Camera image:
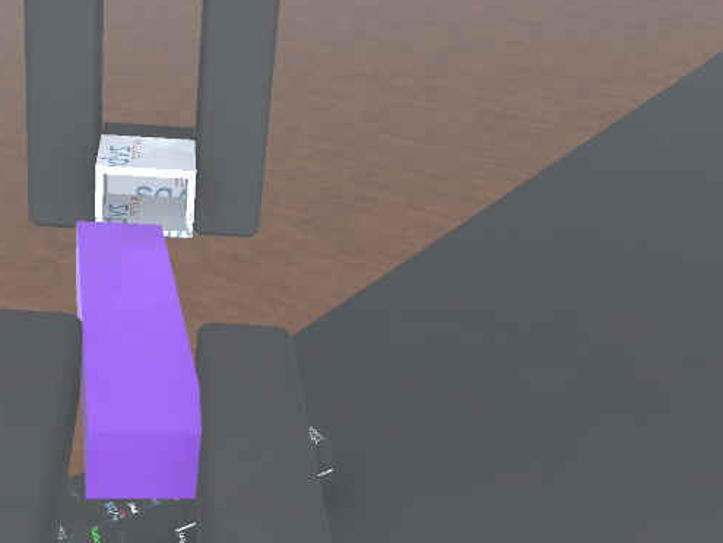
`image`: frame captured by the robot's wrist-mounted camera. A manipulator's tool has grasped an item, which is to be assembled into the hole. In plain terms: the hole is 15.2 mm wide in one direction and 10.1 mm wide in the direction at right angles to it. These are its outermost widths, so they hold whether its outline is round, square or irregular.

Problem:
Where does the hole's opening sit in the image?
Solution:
(144,203)
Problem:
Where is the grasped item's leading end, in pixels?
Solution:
(118,248)
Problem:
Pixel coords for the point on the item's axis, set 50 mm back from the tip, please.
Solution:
(136,383)
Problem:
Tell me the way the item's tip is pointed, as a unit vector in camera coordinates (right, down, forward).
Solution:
[-0.15, -0.47, 0.87]
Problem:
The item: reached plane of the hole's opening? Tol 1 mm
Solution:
no
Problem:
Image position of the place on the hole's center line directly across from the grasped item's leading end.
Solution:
(143,226)
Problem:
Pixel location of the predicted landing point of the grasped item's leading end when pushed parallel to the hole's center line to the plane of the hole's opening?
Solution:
(121,224)
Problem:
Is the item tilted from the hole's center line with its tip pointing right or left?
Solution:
left
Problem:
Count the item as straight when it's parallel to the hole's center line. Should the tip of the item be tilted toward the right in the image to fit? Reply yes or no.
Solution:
yes
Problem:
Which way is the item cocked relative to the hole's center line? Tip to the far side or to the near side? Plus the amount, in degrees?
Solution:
far side, 1 degree
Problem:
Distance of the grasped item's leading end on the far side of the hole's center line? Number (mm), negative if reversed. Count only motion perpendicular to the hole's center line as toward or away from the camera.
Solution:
4.5
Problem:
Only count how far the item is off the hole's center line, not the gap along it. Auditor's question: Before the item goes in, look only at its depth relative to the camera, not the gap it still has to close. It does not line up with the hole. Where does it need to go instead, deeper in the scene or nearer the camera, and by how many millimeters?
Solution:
Nearer the camera, 4.5 mm
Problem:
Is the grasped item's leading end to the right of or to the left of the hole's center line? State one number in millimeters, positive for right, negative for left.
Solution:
-3.9
